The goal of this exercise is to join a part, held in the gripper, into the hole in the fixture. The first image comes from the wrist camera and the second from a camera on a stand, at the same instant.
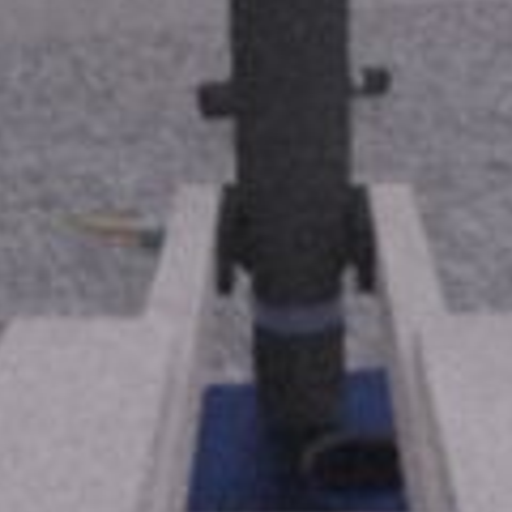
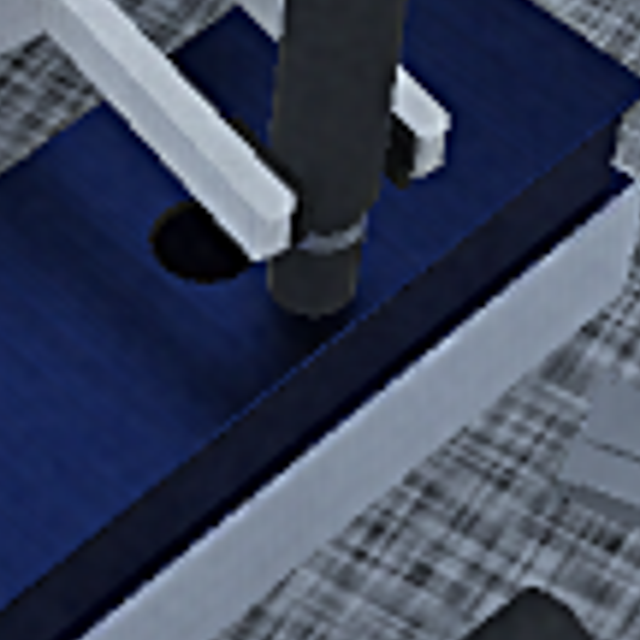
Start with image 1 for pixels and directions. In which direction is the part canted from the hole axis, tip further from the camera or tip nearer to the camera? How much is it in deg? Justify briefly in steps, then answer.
If it were straight, the part would be seen about 61° from end-on
It's seen about 61° from end-on
Its upper end leans 61 - 61 = 0°
Answer: 0°
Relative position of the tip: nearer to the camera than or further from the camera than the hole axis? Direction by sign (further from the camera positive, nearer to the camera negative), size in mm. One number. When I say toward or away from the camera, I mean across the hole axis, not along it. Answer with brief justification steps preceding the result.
Image 1: tip at (300, 404), hole at (363, 462)
Image 2: tip at (311, 281), hole at (204, 240)
Let g be the gap along the axis, d the offset away from image 1's camera, and s the offset to the right in image 1
s ≈ -8.3 mm
In image 1 it looks 7.4 mm out along the axis: 0.86 g + 0.52 d + 0.02 s = 7.4
In image 2 it looks -4.5 mm out along the axis: 0.64 g - 0.61 d - 0.47 s = -4.5
Solving: g = 0.3 mm, d = 14.1 mm
Answer: 14.1
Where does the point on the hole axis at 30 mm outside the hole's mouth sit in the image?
(362, 239)
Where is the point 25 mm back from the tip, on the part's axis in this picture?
(295, 235)
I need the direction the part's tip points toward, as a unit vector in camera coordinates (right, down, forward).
[0.03, 0.98, 0.21]
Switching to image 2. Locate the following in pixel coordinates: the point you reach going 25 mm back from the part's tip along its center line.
(325, 161)
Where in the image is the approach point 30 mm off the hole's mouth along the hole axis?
(216, 97)
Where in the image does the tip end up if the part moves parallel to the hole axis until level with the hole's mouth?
(310, 283)
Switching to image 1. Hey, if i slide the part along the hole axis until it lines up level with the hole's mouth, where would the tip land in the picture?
(300, 406)
